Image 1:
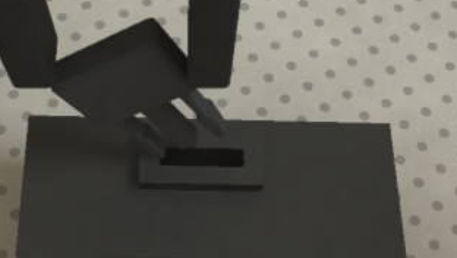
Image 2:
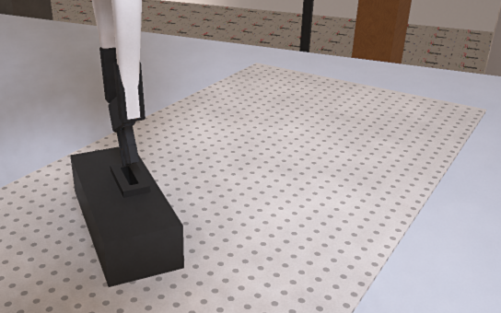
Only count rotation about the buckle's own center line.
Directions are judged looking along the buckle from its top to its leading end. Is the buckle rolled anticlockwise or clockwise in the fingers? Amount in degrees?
4° anticlockwise
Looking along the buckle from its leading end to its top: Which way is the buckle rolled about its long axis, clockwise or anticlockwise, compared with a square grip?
clockwise
